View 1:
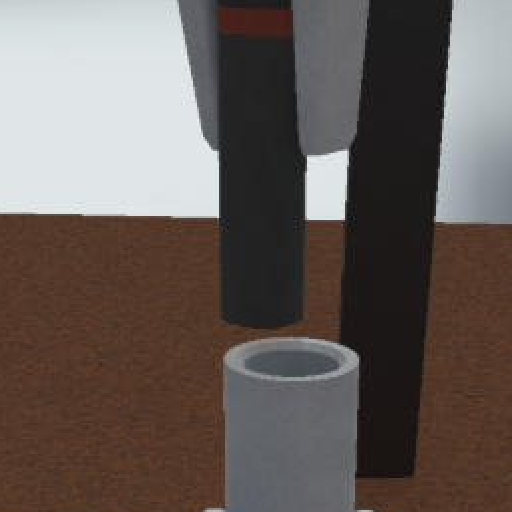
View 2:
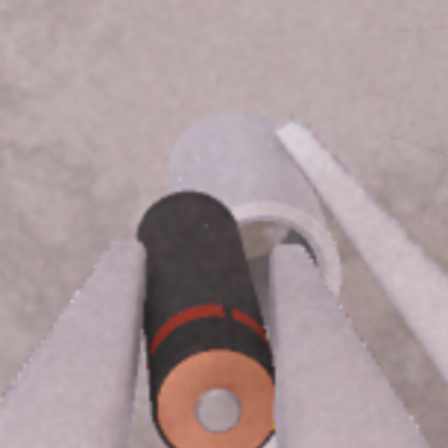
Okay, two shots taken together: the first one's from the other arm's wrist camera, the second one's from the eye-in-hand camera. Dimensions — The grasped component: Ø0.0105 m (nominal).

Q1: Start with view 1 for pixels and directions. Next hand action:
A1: Move the grasped component 4 mm right and 9 mm towards the camera. Then push it straight in.
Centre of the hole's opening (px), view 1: (291, 358)
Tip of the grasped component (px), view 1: (262, 318)
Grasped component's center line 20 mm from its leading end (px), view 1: (262, 159)
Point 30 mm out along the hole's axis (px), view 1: (294, 104)
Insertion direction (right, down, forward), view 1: [-0.03, 0.93, 0.37]
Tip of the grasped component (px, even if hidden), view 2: (187, 239)
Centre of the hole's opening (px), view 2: (263, 276)
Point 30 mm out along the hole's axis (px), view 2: (294, 385)
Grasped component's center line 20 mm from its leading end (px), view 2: (199, 305)
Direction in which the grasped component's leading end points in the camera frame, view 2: [-0.08, -0.26, 0.96]
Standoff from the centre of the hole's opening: 2 mm
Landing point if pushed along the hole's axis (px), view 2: (186, 232)
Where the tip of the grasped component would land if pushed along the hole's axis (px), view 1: (262, 336)
